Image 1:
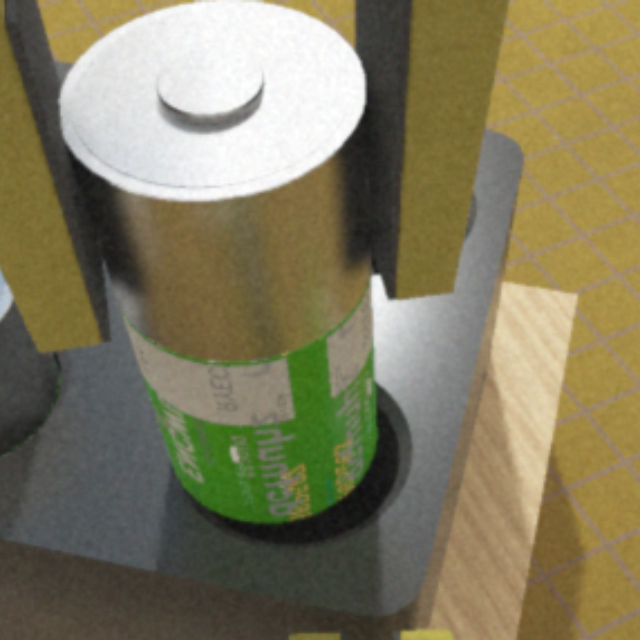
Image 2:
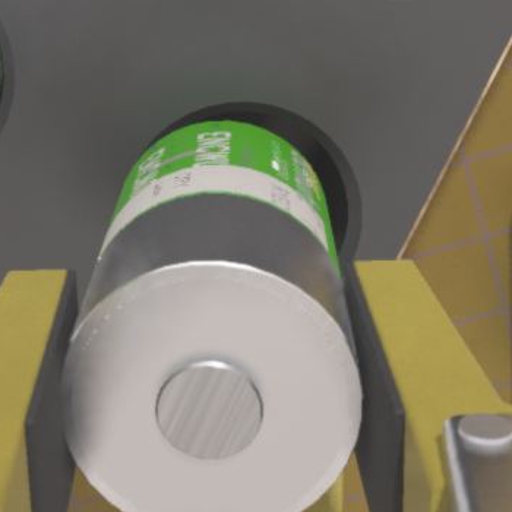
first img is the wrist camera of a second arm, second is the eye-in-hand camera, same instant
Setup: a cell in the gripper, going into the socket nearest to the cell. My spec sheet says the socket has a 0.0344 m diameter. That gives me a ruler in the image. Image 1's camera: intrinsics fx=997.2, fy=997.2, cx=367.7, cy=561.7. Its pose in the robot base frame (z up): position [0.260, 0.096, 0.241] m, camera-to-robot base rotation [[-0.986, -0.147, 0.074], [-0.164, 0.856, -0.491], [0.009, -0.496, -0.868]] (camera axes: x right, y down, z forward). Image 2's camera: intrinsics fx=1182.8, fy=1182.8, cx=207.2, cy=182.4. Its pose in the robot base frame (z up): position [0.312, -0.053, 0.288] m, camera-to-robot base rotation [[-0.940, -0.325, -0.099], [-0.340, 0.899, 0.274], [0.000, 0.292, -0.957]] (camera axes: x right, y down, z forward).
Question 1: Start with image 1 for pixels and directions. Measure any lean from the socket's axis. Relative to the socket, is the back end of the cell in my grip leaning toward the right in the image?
No
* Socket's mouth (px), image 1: (294, 447)
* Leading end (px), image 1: (273, 436)
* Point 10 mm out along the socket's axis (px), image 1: (290, 408)
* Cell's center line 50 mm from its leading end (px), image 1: (227, 176)
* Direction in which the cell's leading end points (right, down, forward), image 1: [0.02, 0.49, 0.87]
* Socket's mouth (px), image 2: (241, 219)
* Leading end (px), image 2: (222, 222)
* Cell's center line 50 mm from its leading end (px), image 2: (212, 362)
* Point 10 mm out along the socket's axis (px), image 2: (243, 240)
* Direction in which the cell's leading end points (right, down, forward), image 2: [0.03, -0.29, 0.96]
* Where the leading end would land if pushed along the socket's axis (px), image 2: (222, 216)
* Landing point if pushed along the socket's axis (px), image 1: (274, 447)
